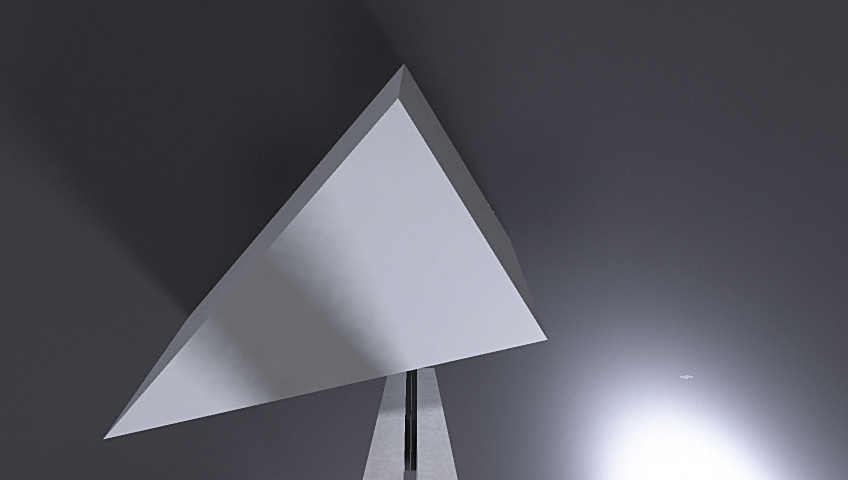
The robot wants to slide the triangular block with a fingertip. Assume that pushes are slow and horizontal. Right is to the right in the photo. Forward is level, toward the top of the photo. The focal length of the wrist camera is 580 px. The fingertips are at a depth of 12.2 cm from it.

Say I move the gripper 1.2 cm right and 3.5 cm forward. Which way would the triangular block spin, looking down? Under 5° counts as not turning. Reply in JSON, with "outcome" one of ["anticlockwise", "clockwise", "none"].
{"outcome": "anticlockwise"}
